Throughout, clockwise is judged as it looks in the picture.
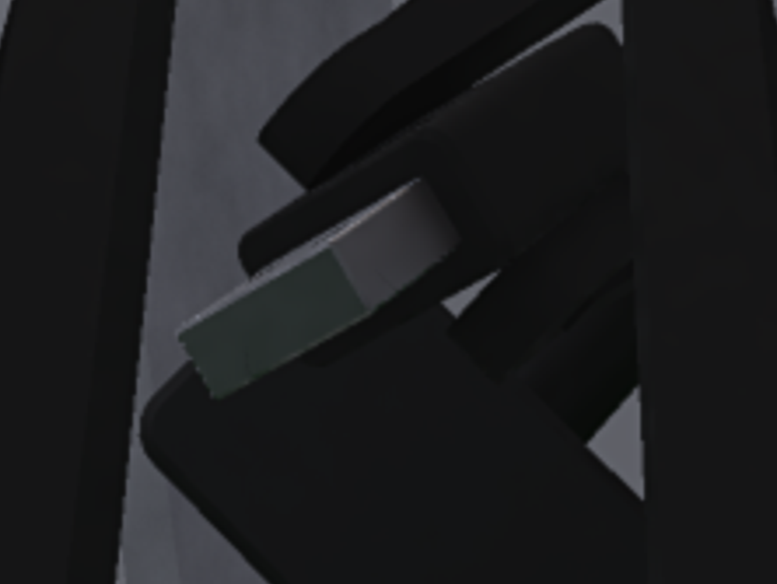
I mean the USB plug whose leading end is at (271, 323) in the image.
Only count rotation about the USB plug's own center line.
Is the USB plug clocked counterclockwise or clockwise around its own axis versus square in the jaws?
Clockwise
